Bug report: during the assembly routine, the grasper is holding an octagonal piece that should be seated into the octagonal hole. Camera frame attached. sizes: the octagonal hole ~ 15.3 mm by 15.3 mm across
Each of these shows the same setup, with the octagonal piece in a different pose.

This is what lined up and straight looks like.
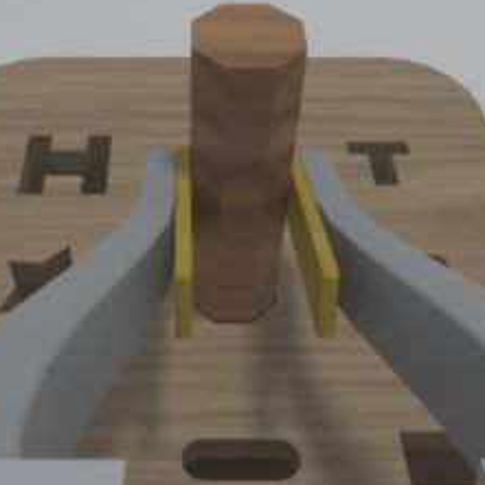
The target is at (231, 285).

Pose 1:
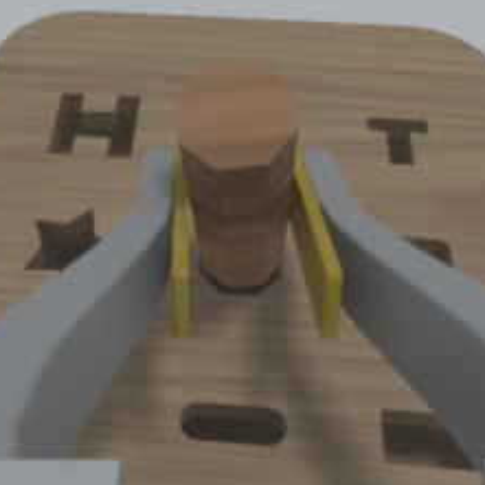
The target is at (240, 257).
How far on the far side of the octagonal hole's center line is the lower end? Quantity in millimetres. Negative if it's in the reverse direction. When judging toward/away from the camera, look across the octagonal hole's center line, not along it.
0
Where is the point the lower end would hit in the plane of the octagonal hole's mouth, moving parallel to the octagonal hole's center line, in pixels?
(240, 257)

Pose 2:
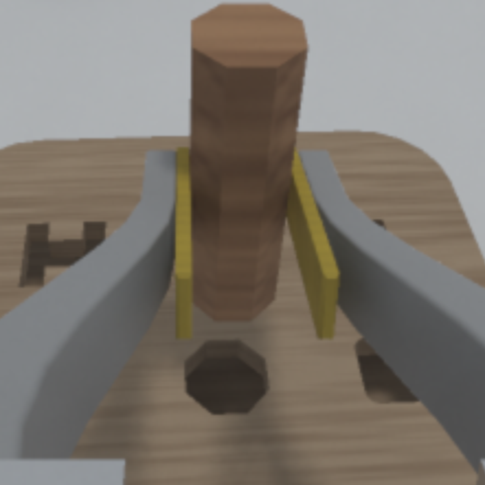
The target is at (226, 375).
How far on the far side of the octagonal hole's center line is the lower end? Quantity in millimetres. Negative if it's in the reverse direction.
5
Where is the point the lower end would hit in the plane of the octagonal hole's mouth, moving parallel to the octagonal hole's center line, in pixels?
(226, 351)

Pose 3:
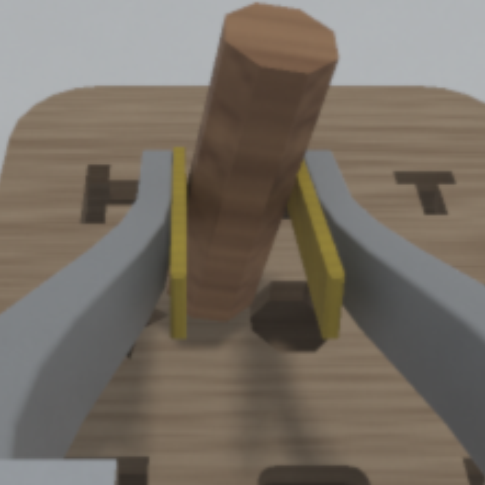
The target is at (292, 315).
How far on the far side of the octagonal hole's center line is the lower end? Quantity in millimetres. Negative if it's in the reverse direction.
-2
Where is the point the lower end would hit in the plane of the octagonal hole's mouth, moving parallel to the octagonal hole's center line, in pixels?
(208, 316)

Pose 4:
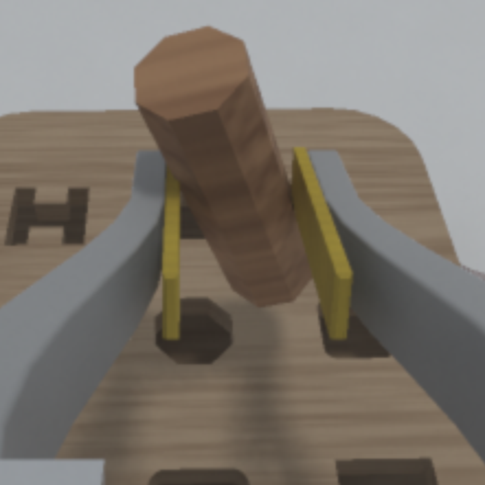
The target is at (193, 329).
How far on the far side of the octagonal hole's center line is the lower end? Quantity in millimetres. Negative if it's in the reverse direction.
-1
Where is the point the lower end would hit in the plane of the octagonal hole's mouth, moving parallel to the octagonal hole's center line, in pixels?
(262, 338)

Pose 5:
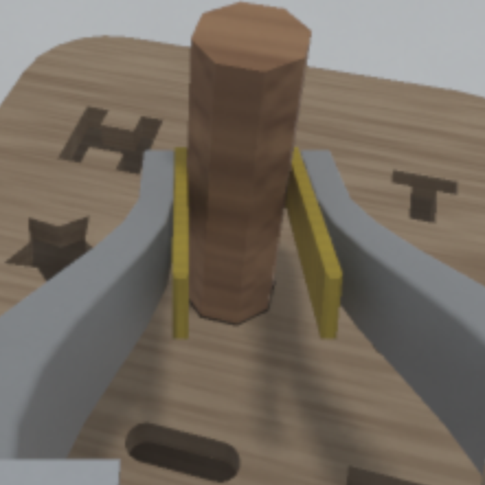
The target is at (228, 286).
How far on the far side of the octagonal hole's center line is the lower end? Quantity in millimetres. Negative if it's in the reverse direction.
0
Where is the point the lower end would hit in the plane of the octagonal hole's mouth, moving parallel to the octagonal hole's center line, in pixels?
(228, 286)

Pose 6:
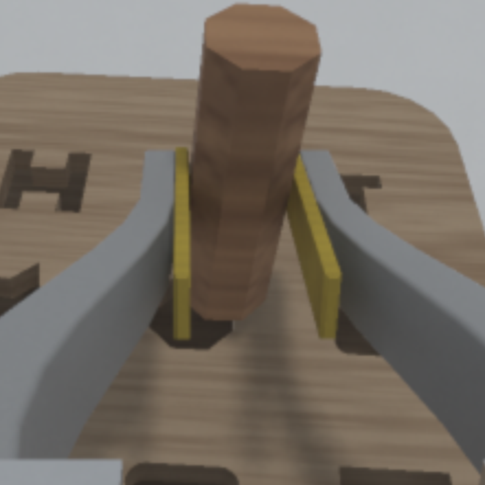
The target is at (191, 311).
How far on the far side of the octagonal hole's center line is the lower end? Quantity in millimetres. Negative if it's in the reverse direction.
1
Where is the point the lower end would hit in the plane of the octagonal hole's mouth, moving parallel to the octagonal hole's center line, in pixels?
(220, 307)

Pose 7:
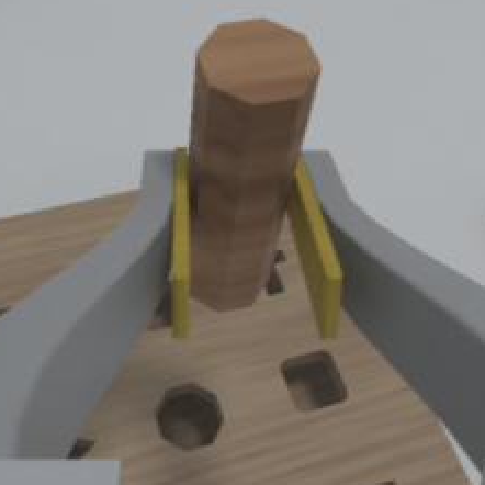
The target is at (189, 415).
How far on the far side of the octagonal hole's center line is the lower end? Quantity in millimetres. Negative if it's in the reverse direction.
2
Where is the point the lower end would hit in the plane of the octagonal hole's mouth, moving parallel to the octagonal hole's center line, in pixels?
(202, 408)
